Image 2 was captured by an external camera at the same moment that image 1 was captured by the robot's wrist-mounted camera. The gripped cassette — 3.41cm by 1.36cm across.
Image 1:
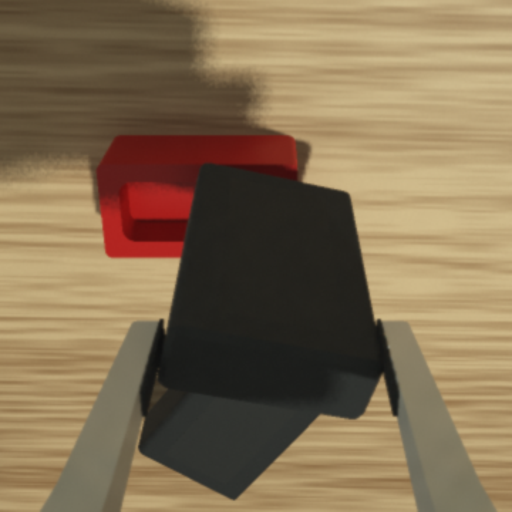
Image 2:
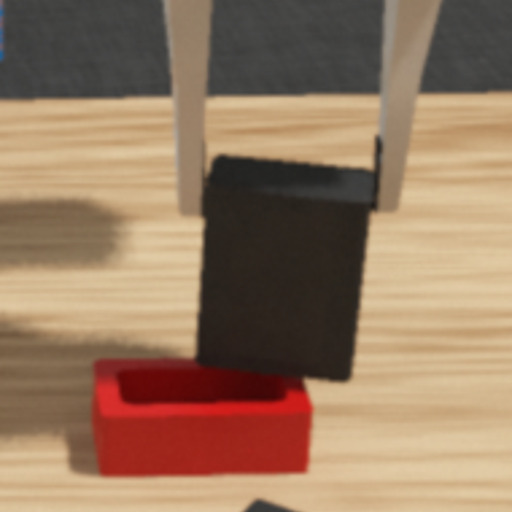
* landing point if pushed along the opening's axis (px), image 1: (270, 192)
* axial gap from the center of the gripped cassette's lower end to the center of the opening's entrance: 3 mm
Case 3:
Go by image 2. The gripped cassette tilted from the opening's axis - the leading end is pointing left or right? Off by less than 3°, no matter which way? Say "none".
none
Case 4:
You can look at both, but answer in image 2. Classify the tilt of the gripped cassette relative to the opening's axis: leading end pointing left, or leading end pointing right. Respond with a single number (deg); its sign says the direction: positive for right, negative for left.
-1
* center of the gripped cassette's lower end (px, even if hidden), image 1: (270, 199)
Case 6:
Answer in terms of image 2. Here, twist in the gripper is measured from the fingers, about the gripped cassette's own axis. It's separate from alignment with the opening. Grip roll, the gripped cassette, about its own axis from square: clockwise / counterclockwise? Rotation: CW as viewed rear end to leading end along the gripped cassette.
clockwise
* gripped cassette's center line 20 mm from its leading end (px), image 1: (270, 260)
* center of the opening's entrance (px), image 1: (199, 212)
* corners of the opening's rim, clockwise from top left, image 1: (117, 182), (277, 182), (277, 241), (123, 241)
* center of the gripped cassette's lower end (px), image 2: (274, 360)
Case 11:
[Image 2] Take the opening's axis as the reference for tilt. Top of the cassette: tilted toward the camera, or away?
Toward
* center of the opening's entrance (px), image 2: (201, 385)
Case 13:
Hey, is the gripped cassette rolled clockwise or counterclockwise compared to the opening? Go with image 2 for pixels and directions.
clockwise
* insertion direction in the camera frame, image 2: [0.03, 0.88, 0.48]
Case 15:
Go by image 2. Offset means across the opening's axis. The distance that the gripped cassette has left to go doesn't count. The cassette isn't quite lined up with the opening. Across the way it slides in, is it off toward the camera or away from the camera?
away
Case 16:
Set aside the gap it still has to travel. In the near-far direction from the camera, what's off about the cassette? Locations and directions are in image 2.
It's too far from the camera.
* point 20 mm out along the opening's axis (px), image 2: (204, 304)
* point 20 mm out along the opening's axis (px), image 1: (187, 265)
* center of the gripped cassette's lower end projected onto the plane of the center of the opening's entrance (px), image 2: (273, 371)
